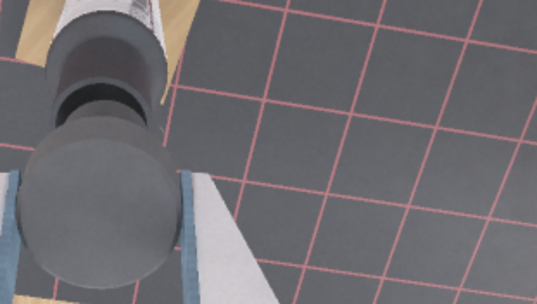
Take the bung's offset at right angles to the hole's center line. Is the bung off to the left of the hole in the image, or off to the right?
It's off to the right.

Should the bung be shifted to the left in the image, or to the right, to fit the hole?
It should be shifted to the left.

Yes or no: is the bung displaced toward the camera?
Yes

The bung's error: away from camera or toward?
Toward the camera.

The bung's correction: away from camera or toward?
Away from the camera.
